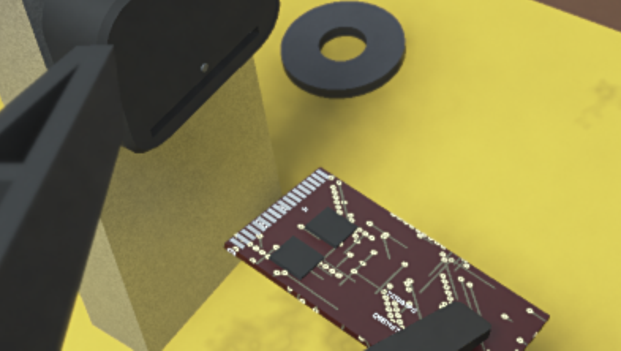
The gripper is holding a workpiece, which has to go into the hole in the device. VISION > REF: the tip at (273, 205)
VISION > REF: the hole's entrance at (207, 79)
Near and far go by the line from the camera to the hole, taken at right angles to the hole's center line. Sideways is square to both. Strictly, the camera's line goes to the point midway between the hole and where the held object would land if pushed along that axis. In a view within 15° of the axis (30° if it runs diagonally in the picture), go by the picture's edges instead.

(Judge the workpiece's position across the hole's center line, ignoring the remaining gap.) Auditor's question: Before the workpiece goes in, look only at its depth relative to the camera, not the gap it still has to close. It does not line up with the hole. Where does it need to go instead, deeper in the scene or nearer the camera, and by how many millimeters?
Nearer the camera, 13.5 mm
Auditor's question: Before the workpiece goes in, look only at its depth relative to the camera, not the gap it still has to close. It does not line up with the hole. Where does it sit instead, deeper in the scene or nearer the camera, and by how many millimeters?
Deeper in the scene, 13.5 mm
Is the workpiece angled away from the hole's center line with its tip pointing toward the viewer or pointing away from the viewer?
toward
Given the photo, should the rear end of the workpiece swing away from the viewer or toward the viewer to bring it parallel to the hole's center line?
toward
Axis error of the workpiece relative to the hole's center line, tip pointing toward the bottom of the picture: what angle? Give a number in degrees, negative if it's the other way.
-6
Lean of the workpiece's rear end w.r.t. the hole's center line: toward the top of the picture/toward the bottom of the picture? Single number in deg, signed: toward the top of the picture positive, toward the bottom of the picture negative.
-6
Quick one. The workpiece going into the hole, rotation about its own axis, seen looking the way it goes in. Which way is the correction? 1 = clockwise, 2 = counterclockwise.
2
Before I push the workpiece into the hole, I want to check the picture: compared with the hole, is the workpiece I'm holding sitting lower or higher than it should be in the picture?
lower
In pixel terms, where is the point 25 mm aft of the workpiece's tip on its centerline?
(359, 262)
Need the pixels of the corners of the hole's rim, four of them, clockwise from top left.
(150, 129), (257, 25), (259, 33), (152, 138)
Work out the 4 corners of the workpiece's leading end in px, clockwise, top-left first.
(224, 242), (319, 166), (318, 171), (223, 247)
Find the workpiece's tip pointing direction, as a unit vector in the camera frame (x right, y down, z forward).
[-0.82, -0.47, 0.33]
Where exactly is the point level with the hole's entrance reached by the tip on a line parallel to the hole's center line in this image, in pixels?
(196, 164)
